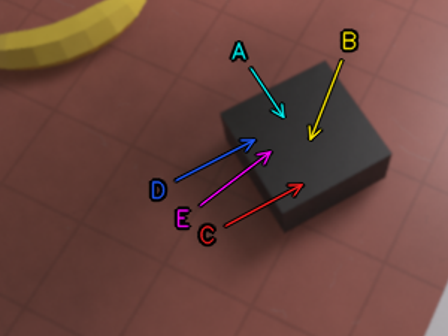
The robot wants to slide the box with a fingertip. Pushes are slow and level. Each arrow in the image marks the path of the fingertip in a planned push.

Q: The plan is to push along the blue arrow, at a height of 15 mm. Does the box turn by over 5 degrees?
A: Yes
